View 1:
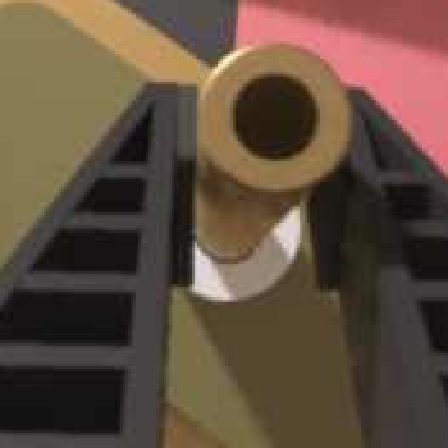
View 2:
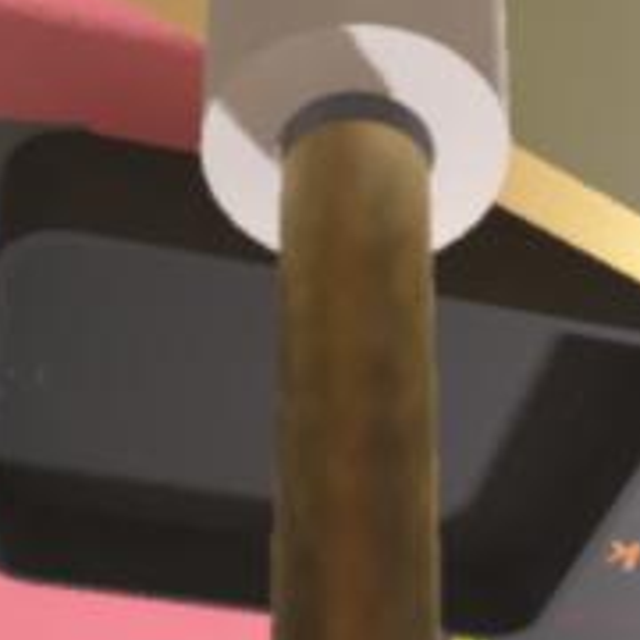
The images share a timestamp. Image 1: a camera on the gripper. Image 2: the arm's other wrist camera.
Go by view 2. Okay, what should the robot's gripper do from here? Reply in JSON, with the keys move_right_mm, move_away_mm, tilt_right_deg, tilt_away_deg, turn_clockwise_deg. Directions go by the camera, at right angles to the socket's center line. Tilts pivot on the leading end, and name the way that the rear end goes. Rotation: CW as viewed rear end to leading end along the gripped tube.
{"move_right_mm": 0.0, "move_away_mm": -0.3, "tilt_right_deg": 0, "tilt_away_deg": 0, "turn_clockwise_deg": 0}
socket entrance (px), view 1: (228, 226)
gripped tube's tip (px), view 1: (229, 223)
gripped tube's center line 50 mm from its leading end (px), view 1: (239, 199)
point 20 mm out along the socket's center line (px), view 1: (232, 217)
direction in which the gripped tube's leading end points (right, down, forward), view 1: [0.00, 0.27, 0.96]
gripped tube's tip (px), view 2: (355, 181)
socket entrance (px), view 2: (355, 156)
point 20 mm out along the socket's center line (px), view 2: (355, 344)
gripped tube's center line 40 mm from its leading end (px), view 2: (355, 583)
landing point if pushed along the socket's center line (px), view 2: (355, 158)
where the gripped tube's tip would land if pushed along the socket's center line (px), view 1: (228, 224)
